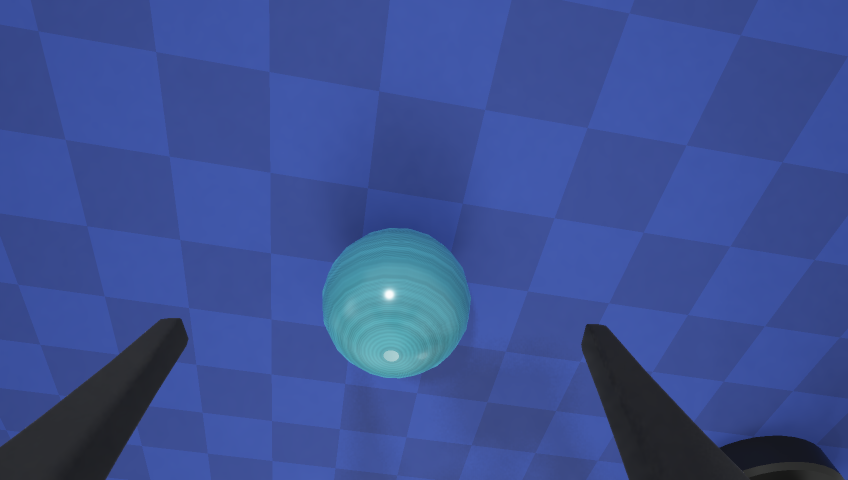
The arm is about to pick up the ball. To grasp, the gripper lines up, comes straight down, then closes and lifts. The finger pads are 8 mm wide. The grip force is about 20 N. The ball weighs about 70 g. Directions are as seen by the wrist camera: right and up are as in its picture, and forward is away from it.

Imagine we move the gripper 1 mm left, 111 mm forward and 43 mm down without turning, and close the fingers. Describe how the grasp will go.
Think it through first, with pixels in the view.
Open fingertips: [307, 376] and [496, 379]
Their height above the table: 33 mm
Way in: clear.
Between the pads: nothing. They close 8 mm to the side of it.
Answer: The fingers miss it, and close on air.
